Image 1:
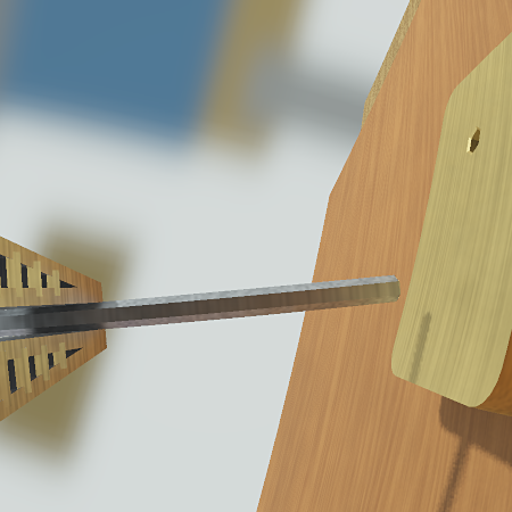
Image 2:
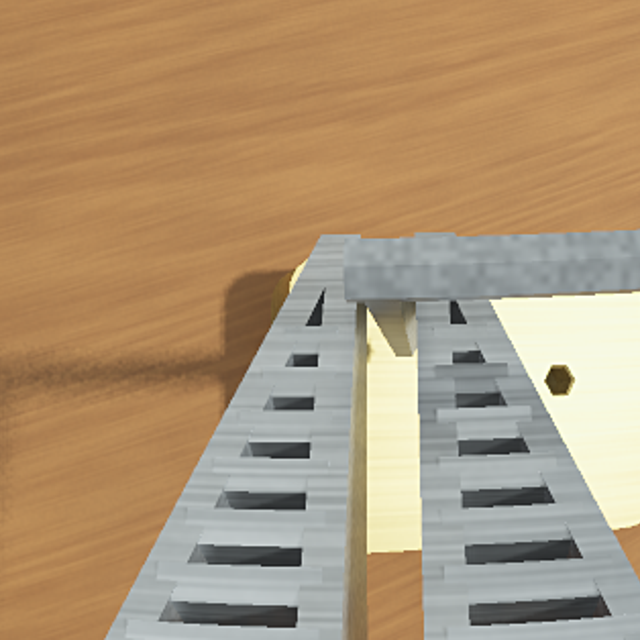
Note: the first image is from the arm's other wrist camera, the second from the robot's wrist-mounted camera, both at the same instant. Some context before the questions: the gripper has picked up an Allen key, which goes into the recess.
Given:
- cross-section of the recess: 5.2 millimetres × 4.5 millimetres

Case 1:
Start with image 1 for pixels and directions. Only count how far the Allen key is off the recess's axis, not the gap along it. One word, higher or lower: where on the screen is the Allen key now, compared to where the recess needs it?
lower
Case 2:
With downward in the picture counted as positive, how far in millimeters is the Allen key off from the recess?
+30.3 mm
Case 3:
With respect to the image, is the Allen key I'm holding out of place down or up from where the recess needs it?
down
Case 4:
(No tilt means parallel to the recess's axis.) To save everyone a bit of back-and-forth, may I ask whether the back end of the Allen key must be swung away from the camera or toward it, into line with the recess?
Away
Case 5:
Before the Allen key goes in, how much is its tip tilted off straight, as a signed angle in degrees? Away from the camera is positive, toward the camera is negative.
+8°
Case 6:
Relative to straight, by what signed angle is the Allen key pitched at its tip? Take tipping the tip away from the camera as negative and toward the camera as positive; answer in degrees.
-8°
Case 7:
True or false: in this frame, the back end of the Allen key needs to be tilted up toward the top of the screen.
True
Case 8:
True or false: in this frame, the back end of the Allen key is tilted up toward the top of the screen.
False
